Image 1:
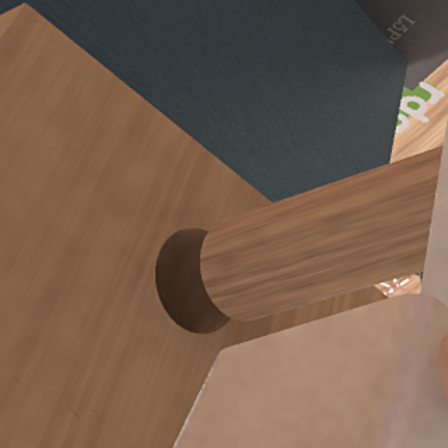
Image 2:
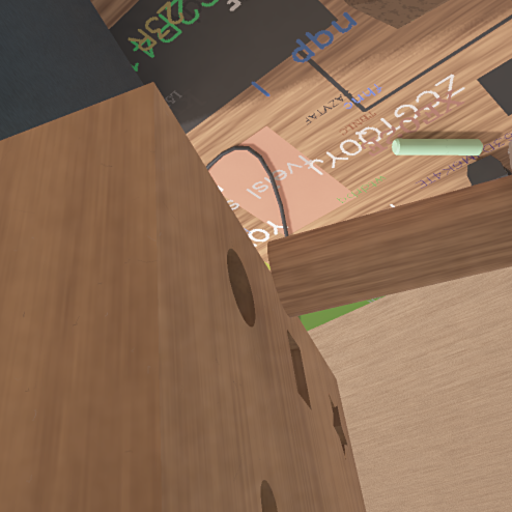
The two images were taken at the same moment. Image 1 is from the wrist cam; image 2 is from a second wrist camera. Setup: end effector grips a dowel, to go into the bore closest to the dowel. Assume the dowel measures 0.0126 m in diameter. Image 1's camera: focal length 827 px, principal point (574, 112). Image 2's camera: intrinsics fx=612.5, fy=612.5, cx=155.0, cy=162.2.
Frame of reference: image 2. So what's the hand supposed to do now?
It's lined up and straight, so slide it straight in.
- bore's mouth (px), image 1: (199, 279)
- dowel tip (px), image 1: (240, 268)
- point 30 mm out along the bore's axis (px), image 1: (403, 214)
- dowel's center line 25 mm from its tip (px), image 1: (415, 214)
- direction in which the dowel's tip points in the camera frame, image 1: [-0.90, 0.30, 0.30]
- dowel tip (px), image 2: (280, 278)
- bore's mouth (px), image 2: (241, 287)
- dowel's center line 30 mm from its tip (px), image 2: (475, 229)
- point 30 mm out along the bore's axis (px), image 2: (427, 238)
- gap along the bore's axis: 6.6 mm
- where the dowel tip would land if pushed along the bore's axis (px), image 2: (241, 288)
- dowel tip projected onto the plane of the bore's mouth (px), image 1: (198, 282)
